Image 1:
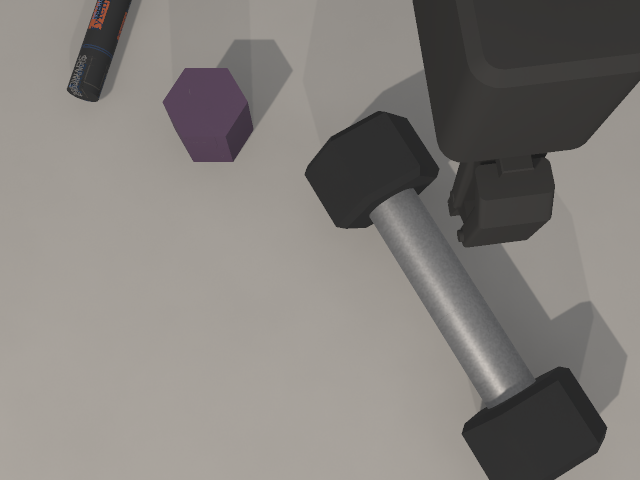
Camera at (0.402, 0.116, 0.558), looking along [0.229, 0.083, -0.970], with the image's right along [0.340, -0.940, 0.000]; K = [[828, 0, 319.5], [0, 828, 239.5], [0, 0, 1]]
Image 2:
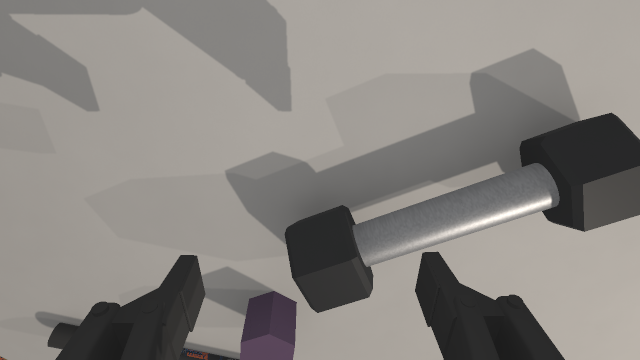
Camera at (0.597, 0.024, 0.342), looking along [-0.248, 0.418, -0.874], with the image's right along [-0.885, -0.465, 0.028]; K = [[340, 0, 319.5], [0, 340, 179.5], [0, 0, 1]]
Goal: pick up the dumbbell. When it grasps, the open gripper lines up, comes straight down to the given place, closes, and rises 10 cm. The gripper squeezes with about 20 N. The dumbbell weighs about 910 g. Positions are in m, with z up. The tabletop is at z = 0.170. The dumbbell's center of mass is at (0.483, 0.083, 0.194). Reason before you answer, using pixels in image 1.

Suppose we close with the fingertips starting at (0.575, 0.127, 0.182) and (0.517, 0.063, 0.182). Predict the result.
Open fingertips: (418, 97) and (509, 248)
Their height above the table: 0.012 m
Way in: clear.
Between the pads: nothing. They close 0.003 m to the side of it.
Answer: The fingers miss it, and close on air.
